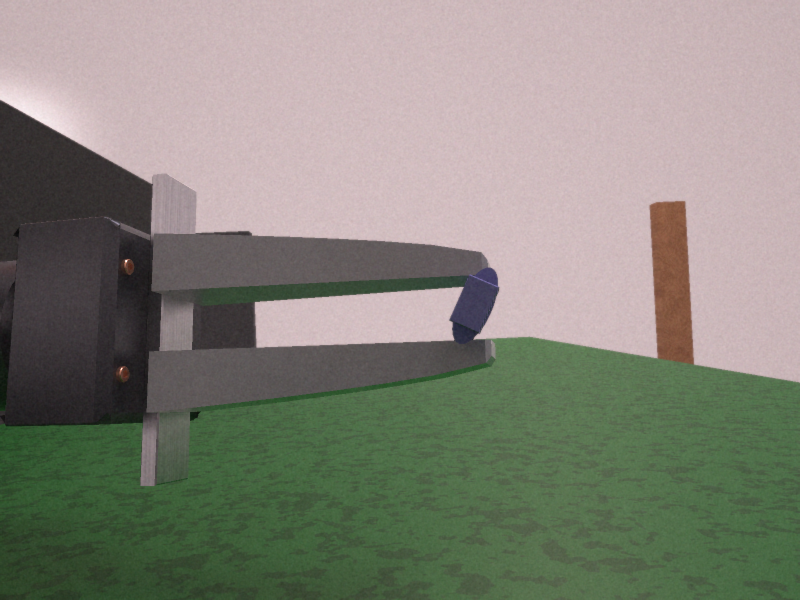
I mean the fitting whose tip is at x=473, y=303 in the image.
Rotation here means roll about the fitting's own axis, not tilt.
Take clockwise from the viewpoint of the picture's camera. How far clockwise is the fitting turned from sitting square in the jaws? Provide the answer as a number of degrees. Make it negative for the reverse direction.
26
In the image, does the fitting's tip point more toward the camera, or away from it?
Toward
